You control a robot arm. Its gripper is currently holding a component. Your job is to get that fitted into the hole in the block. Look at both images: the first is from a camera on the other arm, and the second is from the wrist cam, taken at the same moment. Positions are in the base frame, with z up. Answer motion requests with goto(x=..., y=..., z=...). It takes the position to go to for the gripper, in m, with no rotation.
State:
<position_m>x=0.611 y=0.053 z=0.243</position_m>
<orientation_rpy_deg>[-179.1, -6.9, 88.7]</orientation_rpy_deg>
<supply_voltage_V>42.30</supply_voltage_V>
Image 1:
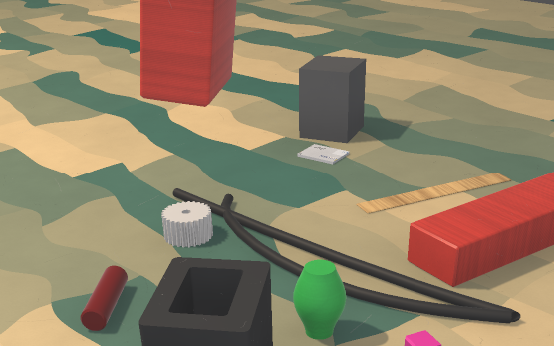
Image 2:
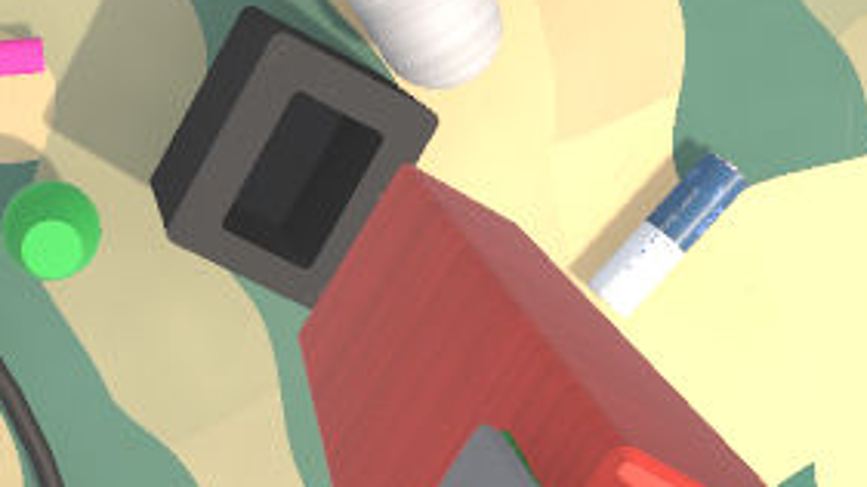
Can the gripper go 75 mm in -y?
goto(x=0.611, y=-0.022, z=0.243)
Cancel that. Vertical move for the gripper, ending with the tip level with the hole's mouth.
goto(x=0.611, y=0.053, z=0.154)
